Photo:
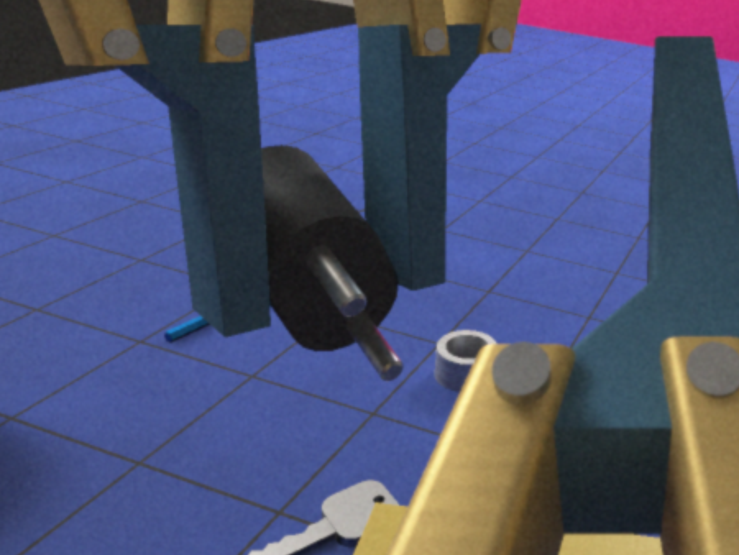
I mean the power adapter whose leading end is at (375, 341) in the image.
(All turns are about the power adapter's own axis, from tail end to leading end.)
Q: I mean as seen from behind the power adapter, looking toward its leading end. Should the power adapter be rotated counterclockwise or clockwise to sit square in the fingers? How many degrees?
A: Counterclockwise, 28°
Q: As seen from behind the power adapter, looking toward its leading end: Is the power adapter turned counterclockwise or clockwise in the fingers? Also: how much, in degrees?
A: Clockwise, 28°
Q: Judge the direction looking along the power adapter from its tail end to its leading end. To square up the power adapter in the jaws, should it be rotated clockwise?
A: No
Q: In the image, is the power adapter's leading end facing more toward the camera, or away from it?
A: Toward
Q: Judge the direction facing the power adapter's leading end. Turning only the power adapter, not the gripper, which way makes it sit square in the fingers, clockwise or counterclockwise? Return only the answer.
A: Clockwise
